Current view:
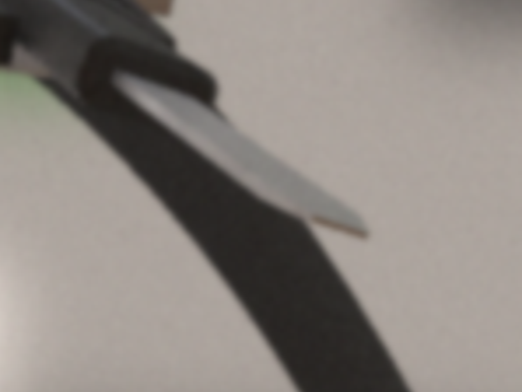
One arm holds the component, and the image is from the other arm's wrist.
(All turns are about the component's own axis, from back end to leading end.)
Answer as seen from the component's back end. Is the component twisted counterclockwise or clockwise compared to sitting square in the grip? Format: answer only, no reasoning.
Counterclockwise

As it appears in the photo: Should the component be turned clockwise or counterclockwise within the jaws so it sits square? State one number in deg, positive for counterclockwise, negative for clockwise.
11.5

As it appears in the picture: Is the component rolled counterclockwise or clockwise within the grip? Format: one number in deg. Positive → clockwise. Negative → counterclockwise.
11.5
